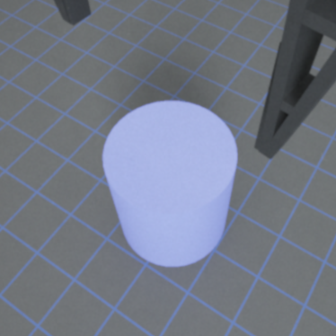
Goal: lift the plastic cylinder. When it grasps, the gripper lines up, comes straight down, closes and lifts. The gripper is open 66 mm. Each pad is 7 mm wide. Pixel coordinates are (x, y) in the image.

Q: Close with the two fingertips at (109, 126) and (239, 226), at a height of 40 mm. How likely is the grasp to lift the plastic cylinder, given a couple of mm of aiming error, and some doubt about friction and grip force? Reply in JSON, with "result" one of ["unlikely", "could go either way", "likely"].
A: {"result": "likely"}
